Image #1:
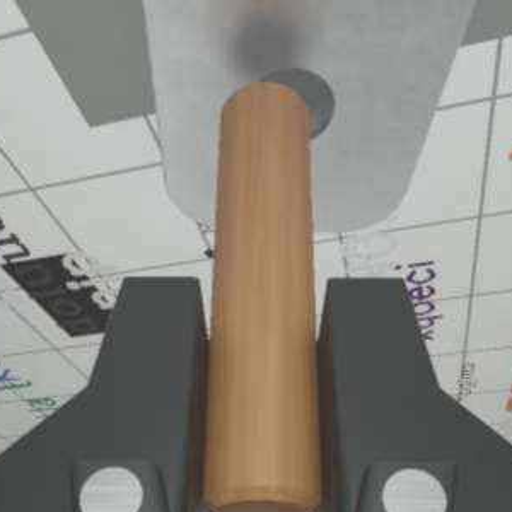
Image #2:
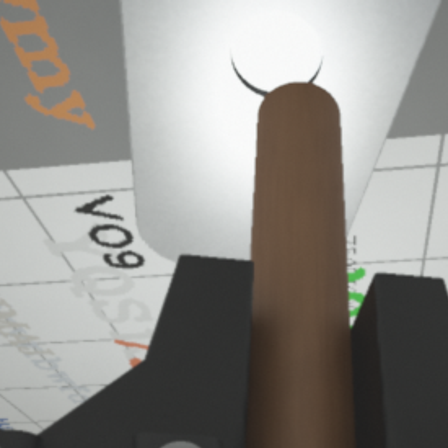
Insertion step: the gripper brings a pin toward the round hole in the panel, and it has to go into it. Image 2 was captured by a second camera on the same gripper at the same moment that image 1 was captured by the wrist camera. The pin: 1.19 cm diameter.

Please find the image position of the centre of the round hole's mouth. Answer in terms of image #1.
(290, 109)
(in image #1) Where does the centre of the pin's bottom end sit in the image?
(264, 116)
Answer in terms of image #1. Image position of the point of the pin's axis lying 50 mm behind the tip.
(262, 470)
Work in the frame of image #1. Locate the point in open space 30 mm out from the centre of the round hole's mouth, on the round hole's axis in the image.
(293, 280)
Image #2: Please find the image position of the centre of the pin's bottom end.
(298, 114)
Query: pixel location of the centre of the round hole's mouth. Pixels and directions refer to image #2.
(276, 58)
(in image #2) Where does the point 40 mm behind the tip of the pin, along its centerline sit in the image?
(298, 363)
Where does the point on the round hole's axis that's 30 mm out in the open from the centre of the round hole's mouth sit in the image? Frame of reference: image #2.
(272, 225)
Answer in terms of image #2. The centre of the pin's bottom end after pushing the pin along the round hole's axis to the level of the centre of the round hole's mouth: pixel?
(298, 86)
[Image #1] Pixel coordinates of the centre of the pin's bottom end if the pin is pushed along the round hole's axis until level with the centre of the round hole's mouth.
(264, 85)
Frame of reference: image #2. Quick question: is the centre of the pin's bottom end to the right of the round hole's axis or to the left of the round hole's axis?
Right
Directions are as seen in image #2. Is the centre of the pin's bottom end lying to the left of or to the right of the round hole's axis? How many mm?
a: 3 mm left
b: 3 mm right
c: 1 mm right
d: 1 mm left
b
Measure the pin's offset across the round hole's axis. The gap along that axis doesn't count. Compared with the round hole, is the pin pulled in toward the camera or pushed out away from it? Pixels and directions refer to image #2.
Pushed out
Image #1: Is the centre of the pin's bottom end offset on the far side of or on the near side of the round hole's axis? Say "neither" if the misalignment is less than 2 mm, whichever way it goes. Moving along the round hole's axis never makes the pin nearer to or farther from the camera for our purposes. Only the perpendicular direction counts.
Near side
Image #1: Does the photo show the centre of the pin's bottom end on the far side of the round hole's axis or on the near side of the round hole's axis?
Near side
